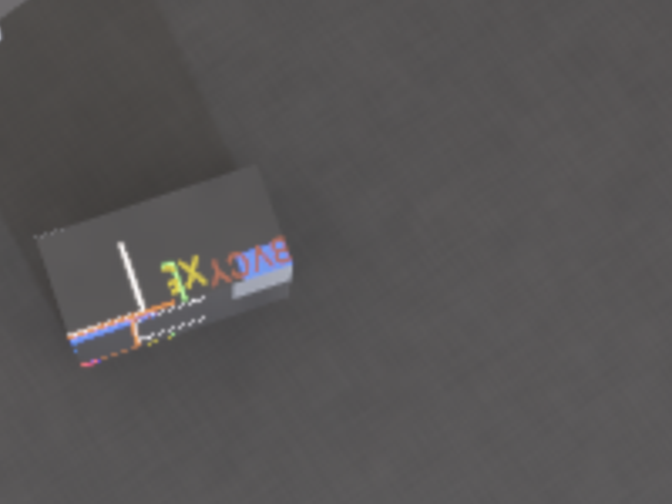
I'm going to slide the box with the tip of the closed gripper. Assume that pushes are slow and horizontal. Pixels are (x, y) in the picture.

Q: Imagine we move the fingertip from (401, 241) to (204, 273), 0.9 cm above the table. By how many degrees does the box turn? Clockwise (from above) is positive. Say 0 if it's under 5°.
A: 0
